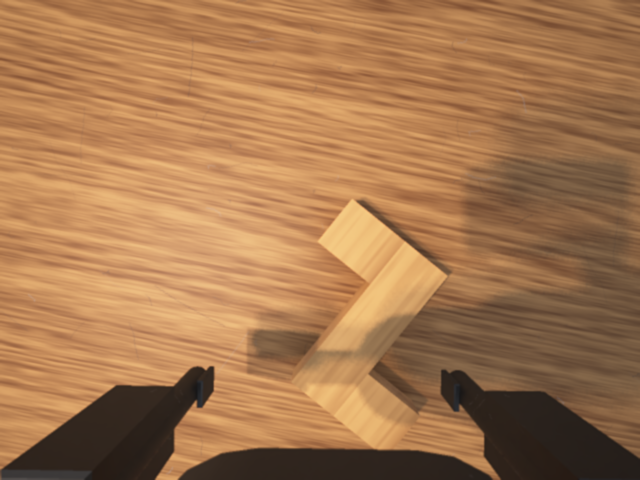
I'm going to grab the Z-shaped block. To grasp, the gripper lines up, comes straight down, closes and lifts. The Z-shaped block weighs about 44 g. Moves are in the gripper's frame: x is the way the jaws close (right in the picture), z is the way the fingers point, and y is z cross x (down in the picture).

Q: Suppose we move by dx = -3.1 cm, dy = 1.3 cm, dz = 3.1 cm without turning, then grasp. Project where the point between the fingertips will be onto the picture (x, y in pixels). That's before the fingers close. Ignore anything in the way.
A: [267, 376]

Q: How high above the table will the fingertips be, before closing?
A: 1.0 cm

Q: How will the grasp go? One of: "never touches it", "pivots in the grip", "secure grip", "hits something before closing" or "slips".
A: hits something before closing

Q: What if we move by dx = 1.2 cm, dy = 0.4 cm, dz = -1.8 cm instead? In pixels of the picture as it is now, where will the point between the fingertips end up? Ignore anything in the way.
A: [360, 412]

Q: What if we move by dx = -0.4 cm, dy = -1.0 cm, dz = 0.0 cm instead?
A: [318, 357]
